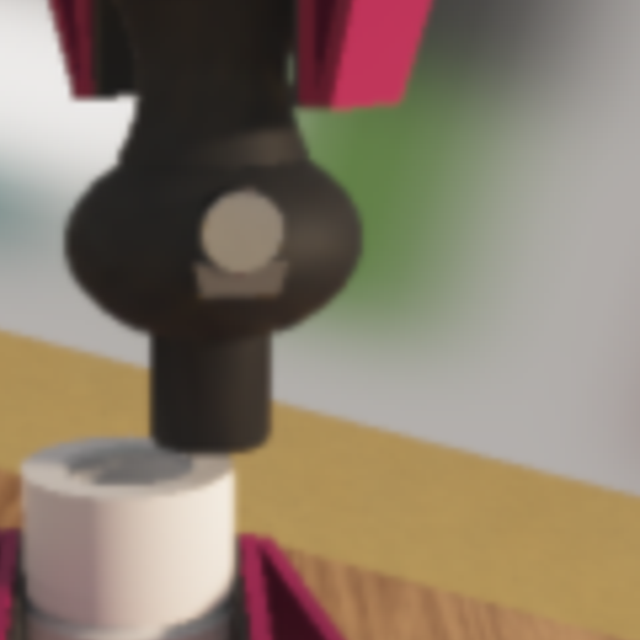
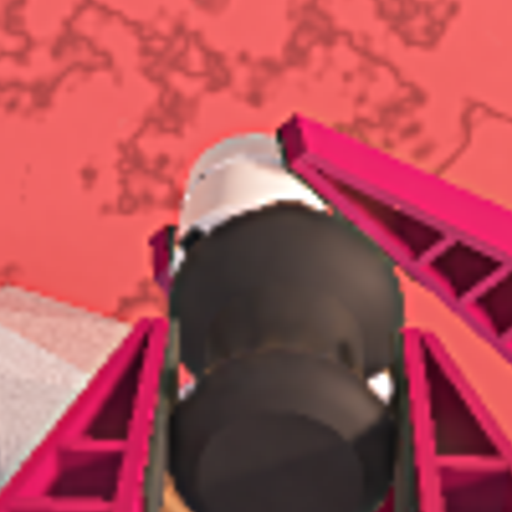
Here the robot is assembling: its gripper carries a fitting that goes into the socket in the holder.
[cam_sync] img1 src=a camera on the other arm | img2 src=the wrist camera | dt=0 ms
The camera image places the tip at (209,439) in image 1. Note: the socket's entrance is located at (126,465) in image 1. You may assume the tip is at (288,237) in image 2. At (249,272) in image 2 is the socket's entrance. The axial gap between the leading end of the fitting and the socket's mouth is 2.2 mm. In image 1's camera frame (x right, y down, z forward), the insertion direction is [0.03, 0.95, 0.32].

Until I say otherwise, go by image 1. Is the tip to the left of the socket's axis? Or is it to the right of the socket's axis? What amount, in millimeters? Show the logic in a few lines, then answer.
Tip at (209,439), socket at (126,465)
Gap along the axis ≈ 2.2 mm
Pushed straight in, it lands at (209,460)
Its miss has a component of 83.3 px right
Scale that way ≈ 9.9 px/mm
Offset = 83.3 / 9.9 = 8.4 mm
Answer: right, 8.4 mm
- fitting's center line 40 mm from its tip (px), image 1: (213,24)
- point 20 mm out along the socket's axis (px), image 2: (243,351)
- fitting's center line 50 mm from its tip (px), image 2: (279,467)
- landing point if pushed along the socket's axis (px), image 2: (288,229)

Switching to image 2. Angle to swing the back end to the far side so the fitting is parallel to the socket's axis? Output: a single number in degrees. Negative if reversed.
0
